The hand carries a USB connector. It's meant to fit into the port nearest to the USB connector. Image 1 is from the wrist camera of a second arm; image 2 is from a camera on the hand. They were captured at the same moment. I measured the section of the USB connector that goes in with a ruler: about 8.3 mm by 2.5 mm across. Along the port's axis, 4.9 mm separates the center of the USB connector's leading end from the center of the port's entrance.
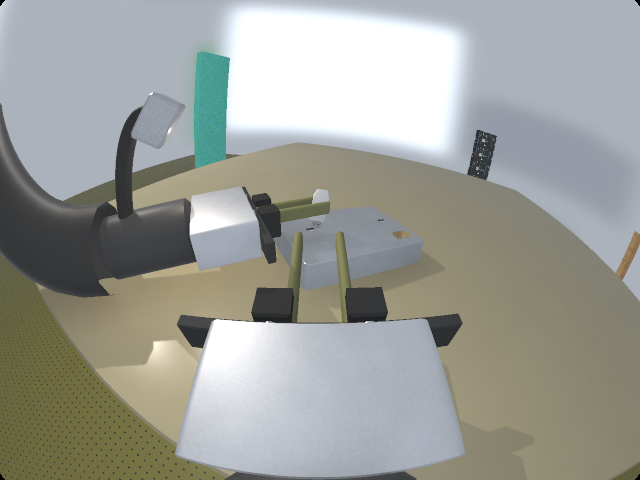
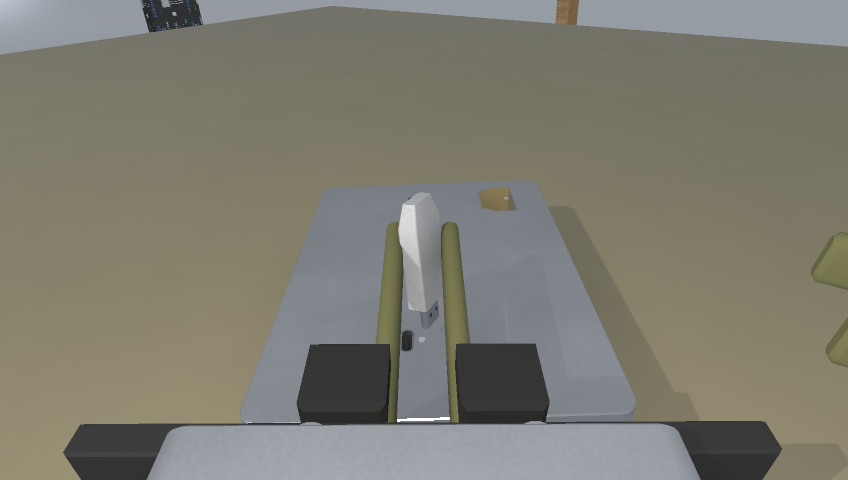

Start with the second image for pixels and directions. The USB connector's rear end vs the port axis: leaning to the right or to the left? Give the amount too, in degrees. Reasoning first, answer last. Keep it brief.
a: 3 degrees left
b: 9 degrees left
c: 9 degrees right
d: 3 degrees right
Lower end at (430, 321)
30 mm back along its center line: (419, 222)
If it were straight, that would be at (426, 228)
The difference has a component of 6.7 px to the left
At about 3.9 px/mm, that's 6.7 / 3.9 = 1.7 mm
Its rear end leans asin(1.7 / 30) = 3° that way, so its lower end points to the right
So: a
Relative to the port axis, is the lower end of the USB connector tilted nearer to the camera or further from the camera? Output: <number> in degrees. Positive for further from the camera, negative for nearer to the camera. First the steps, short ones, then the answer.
If it were straight, the USB connector would be seen about 51° from end-on
It's seen about 59° from end-on
Its rear end leans 59 - 51 = 8° further from the camera, so its lower end points nearer to the camera
So: -8
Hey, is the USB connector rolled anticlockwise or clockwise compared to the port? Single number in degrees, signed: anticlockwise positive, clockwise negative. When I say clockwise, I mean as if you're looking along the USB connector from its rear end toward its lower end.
-25
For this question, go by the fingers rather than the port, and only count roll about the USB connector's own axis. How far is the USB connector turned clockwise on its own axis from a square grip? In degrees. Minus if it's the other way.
26
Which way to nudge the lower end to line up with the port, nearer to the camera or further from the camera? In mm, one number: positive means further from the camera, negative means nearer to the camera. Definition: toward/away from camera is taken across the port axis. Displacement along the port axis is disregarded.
-1.9
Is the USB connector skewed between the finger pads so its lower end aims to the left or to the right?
Right
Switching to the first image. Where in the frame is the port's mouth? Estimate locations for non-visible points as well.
(310, 228)
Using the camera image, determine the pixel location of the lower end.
(315, 227)
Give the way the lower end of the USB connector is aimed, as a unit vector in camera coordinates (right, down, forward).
[-0.18, 0.91, 0.37]
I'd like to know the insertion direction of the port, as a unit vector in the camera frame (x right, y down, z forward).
[-0.09, 0.87, 0.48]
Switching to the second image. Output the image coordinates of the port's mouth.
(407, 340)
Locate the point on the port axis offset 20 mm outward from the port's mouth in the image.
(402, 282)
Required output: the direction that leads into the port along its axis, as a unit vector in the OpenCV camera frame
[0.04, 0.86, 0.50]
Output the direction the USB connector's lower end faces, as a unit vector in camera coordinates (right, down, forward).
[0.10, 0.92, 0.38]
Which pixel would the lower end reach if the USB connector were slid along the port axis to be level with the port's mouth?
(431, 334)
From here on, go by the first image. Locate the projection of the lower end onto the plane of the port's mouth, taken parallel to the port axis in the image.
(315, 231)
